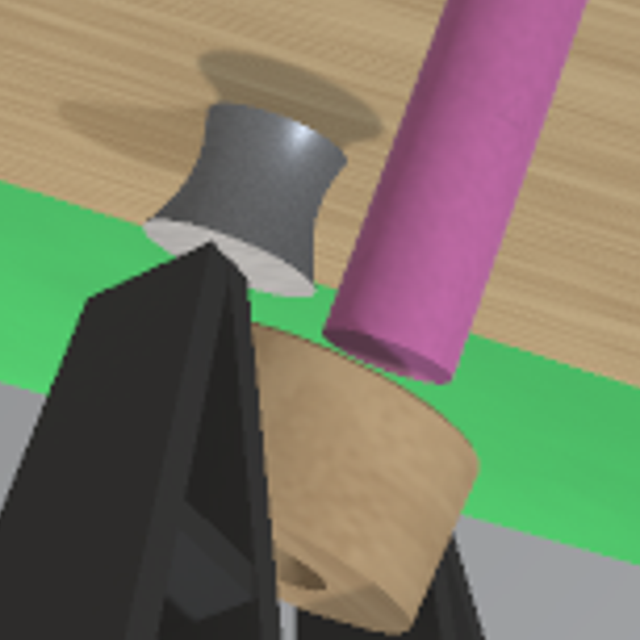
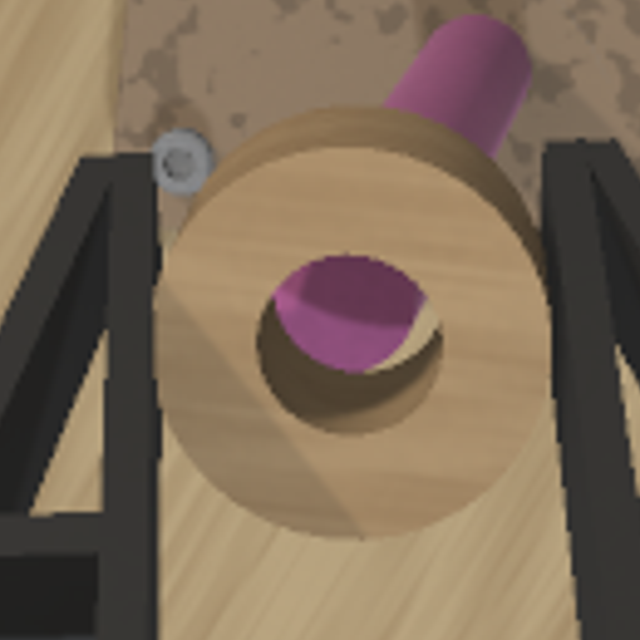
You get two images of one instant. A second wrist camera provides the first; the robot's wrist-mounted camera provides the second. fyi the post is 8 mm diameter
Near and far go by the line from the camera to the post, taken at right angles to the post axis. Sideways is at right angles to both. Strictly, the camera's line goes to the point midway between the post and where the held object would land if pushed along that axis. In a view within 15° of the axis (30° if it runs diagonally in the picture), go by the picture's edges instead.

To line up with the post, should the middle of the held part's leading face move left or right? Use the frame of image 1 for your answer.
right
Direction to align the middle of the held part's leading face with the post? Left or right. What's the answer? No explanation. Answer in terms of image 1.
right
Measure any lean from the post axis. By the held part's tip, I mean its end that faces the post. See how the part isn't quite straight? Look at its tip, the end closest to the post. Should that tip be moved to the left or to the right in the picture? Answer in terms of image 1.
Left
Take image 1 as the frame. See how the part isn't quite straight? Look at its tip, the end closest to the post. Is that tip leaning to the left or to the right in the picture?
Right
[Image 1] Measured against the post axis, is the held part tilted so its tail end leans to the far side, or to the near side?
near side
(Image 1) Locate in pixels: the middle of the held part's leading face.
(329, 397)
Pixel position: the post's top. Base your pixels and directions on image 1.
(386, 356)
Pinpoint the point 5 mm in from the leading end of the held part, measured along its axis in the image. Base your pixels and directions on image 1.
(292, 475)
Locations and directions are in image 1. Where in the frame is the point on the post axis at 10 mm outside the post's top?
(327, 519)
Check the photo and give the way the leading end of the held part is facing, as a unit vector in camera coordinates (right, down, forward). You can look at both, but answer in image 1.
[0.43, -0.83, 0.35]
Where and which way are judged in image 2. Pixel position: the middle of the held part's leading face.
(359, 287)
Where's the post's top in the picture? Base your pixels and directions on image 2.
(339, 298)
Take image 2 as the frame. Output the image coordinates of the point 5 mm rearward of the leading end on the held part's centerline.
(354, 315)
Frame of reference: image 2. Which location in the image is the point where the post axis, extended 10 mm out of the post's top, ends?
(304, 356)
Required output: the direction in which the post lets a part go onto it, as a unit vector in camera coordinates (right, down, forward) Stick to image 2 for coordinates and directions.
[0.18, -0.13, 0.98]
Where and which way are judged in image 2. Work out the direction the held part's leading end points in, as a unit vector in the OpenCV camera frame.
[0.07, -0.12, 0.99]
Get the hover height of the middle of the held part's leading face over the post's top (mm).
3.5 mm
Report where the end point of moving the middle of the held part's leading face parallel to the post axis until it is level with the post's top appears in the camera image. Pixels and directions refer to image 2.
(370, 269)
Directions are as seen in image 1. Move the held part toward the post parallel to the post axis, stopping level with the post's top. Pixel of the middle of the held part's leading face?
(350, 341)
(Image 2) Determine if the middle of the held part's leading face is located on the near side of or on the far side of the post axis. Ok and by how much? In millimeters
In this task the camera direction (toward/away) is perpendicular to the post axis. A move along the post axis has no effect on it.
near side, 2.2 mm
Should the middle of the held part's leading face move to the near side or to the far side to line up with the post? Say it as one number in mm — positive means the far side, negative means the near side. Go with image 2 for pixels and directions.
2.2
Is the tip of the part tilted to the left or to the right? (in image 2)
The tip is tilted to the left.
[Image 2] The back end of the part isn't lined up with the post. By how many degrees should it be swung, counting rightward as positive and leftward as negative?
-5°
